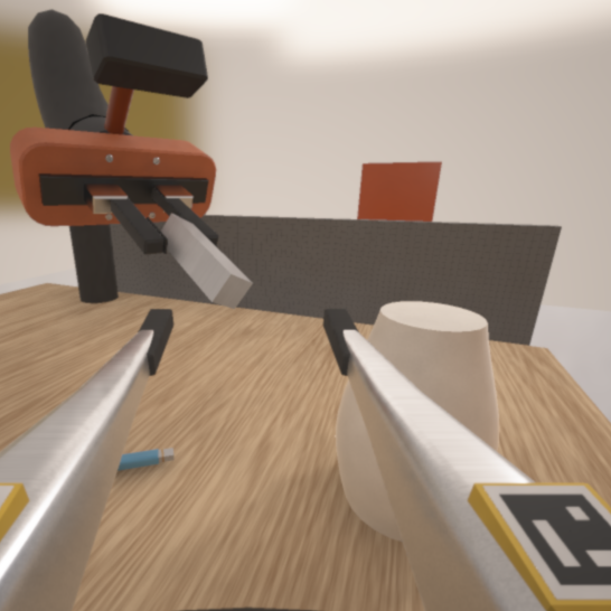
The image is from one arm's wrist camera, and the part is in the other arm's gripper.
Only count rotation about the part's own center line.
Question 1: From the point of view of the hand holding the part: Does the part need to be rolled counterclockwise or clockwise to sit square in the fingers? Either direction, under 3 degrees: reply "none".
Clockwise
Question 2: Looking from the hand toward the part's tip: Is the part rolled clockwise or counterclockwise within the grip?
Counterclockwise
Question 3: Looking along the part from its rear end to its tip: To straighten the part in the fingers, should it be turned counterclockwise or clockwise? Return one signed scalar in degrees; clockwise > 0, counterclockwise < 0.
27
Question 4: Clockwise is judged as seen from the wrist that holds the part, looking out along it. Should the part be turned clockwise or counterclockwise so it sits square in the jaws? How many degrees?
Clockwise, 27 degrees
